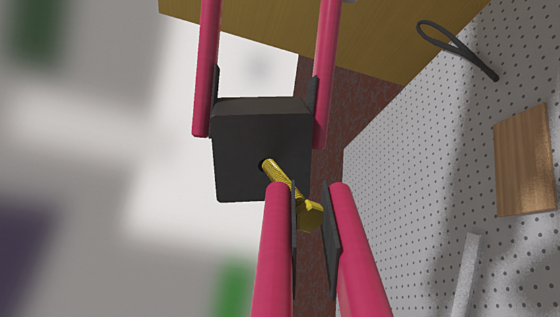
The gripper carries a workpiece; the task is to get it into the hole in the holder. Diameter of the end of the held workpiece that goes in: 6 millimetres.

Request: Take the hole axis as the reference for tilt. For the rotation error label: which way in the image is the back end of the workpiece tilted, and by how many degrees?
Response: Right, 15°
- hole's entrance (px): [265, 165]
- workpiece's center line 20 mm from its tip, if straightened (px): [272, 188]
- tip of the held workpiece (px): [268, 165]
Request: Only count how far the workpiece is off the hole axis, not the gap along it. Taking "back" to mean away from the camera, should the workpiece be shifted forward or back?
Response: back
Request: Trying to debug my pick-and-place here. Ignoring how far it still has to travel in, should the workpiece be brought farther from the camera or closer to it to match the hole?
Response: Farther
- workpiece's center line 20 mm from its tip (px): [286, 187]
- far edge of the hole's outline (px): [266, 172]
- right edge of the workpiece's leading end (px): [275, 163]
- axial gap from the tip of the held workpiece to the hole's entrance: 2.0 mm
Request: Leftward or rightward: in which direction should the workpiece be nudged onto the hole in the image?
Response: Leftward
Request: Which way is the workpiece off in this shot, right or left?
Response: It's off to the right.
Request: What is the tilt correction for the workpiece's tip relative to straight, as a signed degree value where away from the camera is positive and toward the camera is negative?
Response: +3°
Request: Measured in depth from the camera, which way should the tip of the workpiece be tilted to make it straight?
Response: Away from the camera
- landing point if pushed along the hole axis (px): [268, 163]
